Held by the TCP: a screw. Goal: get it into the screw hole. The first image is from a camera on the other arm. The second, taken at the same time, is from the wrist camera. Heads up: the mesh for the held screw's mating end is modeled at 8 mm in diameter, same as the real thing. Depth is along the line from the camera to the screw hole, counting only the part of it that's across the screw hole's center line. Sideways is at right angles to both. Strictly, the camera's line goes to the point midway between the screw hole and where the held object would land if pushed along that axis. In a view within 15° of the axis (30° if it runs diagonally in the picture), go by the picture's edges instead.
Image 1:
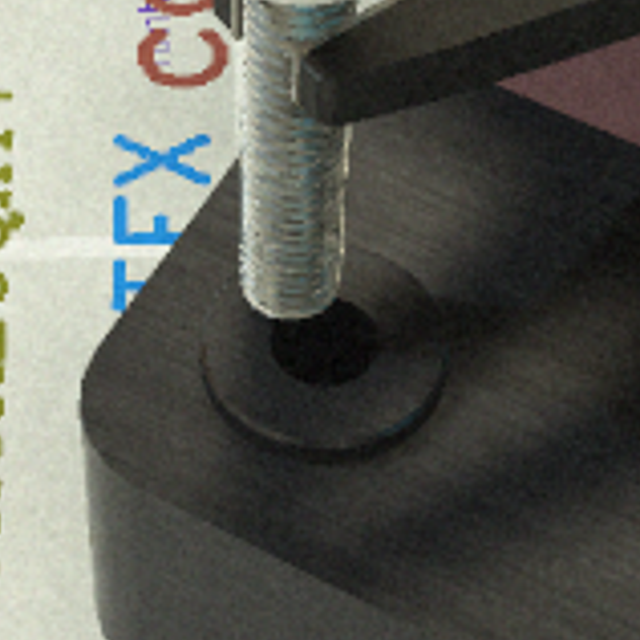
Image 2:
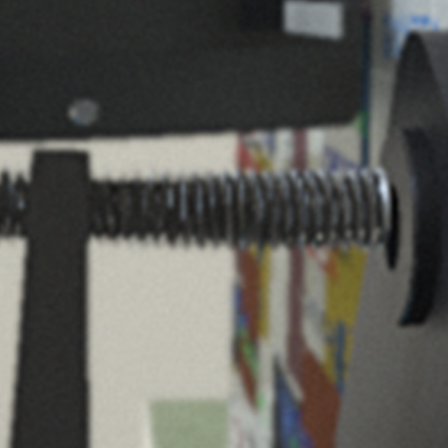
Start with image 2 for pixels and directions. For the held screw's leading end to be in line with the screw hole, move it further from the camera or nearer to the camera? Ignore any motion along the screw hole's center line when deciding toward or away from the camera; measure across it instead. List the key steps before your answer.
Image 2: leading end at [382, 208], screw hole at [391, 227]
Image 1: leading end at [290, 281], screw hole at [324, 340]
Let g be the gap along the axis, d the offset away from image 2's camera, and s the offset downward in image 2
s ≈ -1.9 mm
In image 2 it looks 0.8 mm out along the axis: 0.98 g + 0.2 d = 0.8
In image 1 it looks 4.4 mm out along the axis: 0.58 g - 0.79 d + 0.2 s = 4.4
Solving: g = 1.8 mm, d = -4.7 mm
Answer: Further
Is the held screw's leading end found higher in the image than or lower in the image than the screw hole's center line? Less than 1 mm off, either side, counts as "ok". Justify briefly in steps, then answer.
Leading end at [382, 208], screw hole at [391, 227]
Gap along the axis ≈ 1.8 mm
Pushed straight in, it lands at [401, 207]
Its miss has a component of 19.7 px toward the top of the picture
Scale that way ≈ 10.44 px/mm
Offset = 19.7 / 10.44 = 1.9 mm
Answer: Higher
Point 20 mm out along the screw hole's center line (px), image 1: [334, 177]
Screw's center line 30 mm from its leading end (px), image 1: [299, 19]
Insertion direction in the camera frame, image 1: [0.00, 0.56, 0.83]
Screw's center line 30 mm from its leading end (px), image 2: [54, 207]
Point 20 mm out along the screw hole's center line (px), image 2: [181, 230]
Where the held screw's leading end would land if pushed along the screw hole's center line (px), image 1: [289, 295]
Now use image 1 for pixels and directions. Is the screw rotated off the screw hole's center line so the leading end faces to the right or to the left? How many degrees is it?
0°
